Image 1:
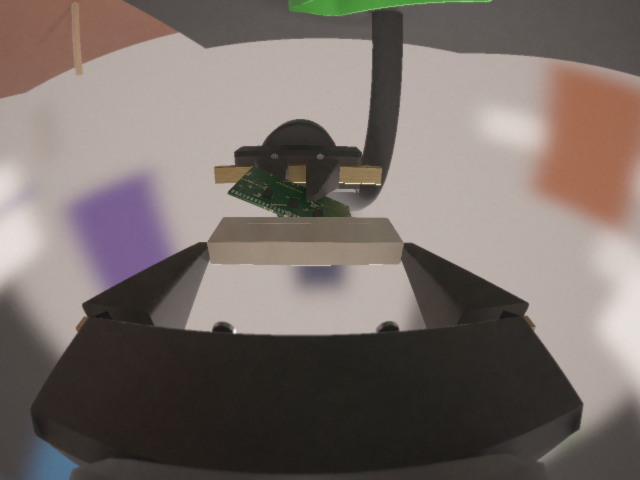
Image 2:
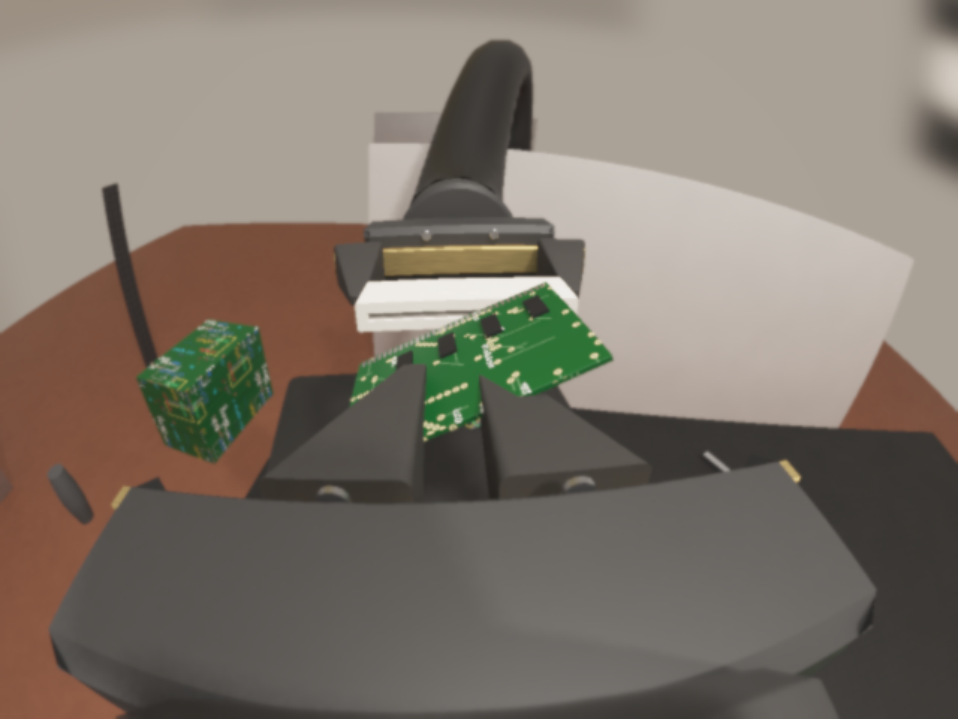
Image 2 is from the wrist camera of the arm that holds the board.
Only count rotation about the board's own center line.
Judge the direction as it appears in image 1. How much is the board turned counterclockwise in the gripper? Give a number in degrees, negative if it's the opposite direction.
-23
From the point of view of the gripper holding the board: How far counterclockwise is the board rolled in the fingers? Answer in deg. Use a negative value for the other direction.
+23
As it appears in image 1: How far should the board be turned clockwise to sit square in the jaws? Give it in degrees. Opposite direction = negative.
-23
